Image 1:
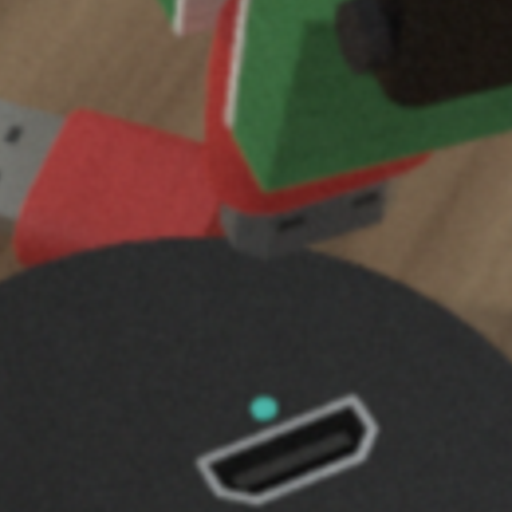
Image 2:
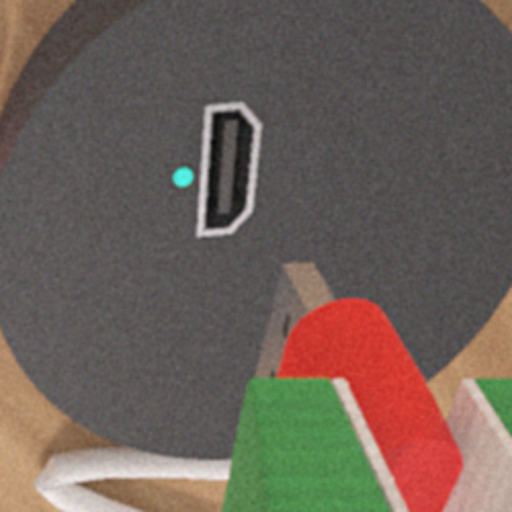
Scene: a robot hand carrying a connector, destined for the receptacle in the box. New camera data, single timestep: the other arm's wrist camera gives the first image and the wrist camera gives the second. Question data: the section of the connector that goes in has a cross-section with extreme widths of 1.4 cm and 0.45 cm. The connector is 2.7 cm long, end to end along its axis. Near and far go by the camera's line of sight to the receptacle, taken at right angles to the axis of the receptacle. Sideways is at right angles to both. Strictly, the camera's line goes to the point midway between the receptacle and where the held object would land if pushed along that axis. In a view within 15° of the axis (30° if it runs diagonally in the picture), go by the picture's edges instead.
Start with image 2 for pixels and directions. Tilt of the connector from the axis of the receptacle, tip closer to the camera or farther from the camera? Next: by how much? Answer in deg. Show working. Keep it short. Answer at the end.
If it were straight, the connector would be seen about 37° from end-on
It's seen about 41° from end-on
Its tail end leans 41 - 37 = 4° farther from the camera, so its tip points closer to the camera
Answer: closer, 4 degrees
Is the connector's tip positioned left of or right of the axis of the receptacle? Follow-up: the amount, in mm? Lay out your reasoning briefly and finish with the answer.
Tip at [289, 326], receptacle at [228, 171]
Gap along the axis ≈ 32.2 mm
Pushed straight in, it lands at [230, 171]
Its miss has a component of 1.4 px right
Scale that way ≈ 9.1 px/mm
Offset = 1.4 / 9.1 = 0.2 mm
Answer: right, 0.2 mm
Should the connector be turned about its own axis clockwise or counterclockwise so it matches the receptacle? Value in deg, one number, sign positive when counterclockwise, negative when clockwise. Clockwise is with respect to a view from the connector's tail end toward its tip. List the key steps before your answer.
Across its tip, its midline runs from [266, 327] to [312, 325]
Matched to the receptacle, that would run from [265, 329] to [312, 323]
So it's rolled about 6° clockwise
Answer: +6
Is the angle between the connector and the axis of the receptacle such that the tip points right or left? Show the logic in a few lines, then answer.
Tip at [289, 326]
10 mm back along its center line: [321, 391]
If it were straight, that would be at [313, 389]
The difference has a component of 7.1 px right
At about 11.95 px/mm, that's 7.1 / 11.95 = 0.6 mm
Its tail end leans asin(0.6 / 10) = 3° that way, so its tip points left
Answer: left
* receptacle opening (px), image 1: [293, 454]
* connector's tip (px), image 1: [313, 220]
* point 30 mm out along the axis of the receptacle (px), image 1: [310, 237]
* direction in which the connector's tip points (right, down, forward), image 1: [0.01, 0.56, 0.83]
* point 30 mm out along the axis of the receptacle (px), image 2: [282, 313]
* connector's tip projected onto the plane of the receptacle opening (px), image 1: [294, 455]
